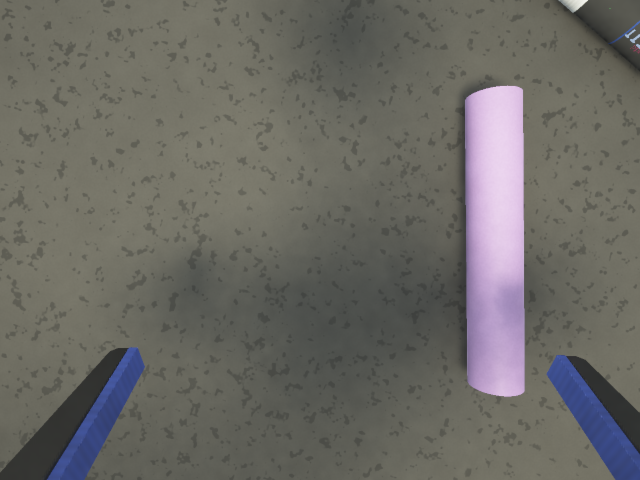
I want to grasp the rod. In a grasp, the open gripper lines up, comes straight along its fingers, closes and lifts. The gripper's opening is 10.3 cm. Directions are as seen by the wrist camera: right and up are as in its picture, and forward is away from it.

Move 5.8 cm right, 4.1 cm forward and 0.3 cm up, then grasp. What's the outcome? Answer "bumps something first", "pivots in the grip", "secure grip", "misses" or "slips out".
secure grip
